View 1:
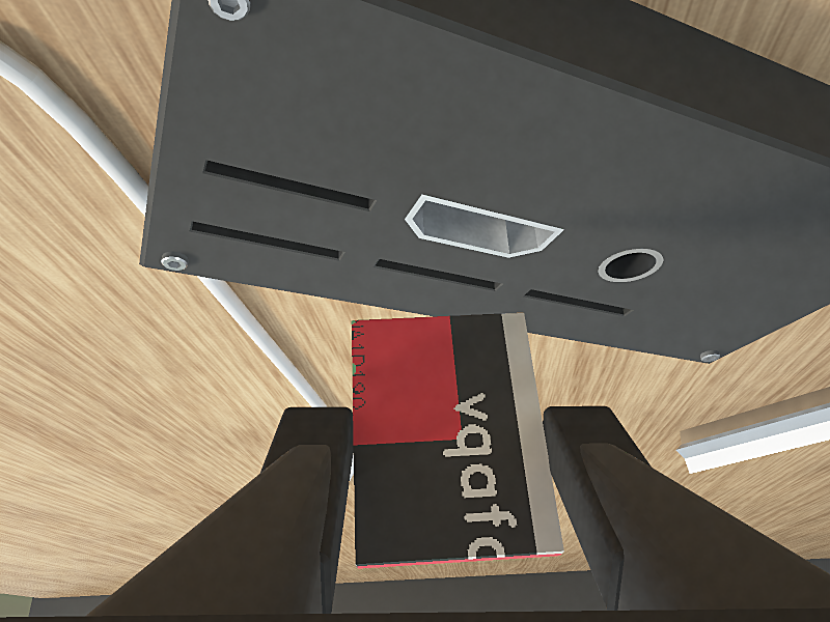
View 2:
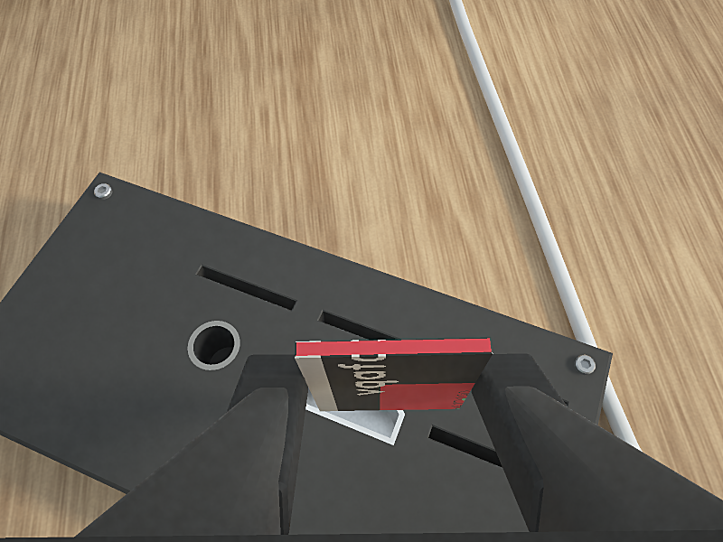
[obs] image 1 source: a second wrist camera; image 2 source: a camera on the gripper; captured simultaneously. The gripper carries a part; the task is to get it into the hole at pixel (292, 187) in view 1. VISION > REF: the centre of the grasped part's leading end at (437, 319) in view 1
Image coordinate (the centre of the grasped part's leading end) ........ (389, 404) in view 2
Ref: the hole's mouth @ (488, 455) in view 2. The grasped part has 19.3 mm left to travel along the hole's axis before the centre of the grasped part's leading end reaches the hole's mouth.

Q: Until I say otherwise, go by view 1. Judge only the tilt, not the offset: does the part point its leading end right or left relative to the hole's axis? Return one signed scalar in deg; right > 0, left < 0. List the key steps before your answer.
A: Leading end at (437, 319)
30 mm back along its center line: (458, 542)
If it were straight, that would be at (451, 544)
The difference has a component of 5.6 px right
At about 8.44 px/mm, that's 5.6 / 8.44 = 0.7 mm
Its rear end leans asin(0.7 / 30) = 1° that way, so its leading end points left
Final answer: -1
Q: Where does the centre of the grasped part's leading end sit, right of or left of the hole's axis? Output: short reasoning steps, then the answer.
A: Leading end at (437, 319), hole at (292, 187)
Gap along the axis ≈ 19.3 mm
Pushed straight in, it lands at (430, 208)
Its miss has a component of 137.7 px right
Scale that way ≈ 6.71 px/mm
Offset = 137.7 / 6.71 = 20.5 mm
Final answer: Right
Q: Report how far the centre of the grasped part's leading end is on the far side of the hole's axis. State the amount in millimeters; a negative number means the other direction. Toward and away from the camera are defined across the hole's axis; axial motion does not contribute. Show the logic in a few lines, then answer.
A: View 1: leading end at (437, 319), hole at (292, 187)
View 2: leading end at (389, 404), hole at (488, 455)
Let g be the gap along the axis, d the offset away from view 1's camera, and s the offset to the right in view 1
s ≈ 20.5 mm
In view 1 it looks 16.2 mm out along the axis: 0.78 g + 0.62 d - 0.08 s = 16.2
In view 2 it looks -16.7 mm across the axis (down is positive): -0.77 d - 0.64 s = -16.7
Solving: g = 19.2 mm, d = 4.6 mm
Final answer: 4.6
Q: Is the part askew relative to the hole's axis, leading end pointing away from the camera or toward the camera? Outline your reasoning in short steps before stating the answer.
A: Leading end at (437, 319)
30 mm back along its center line: (458, 542)
If it were straight, that would be at (451, 544)
The difference has a component of 1.6 px toward the camera
At about 1.67 px/mm, that's 1.6 / 1.67 = 1.0 mm
Its rear end leans asin(1.0 / 30) = 2° that way, so its leading end points away from the camera
Final answer: Away
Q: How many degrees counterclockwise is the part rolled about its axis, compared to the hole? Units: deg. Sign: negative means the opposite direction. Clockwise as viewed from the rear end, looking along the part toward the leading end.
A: 23
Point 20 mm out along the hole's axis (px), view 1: (285, 308)
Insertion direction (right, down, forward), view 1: [-0.04, -0.88, 0.47]
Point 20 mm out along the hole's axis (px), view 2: (511, 434)
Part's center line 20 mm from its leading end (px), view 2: (391, 373)
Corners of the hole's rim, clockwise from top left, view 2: (432, 425), (550, 473), (547, 485), (428, 437)
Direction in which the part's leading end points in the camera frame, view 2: [0.03, 0.43, 0.90]
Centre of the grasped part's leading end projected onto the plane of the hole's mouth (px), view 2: (385, 427)
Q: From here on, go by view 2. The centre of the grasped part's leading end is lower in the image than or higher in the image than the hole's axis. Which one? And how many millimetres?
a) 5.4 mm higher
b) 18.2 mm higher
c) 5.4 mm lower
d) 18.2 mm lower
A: a
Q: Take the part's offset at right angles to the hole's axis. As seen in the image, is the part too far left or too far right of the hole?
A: Too far left
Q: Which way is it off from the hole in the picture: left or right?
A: Left
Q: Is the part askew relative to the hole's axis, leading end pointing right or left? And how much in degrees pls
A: 1 deg right
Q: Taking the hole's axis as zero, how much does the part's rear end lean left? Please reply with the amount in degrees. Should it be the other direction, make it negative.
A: 1
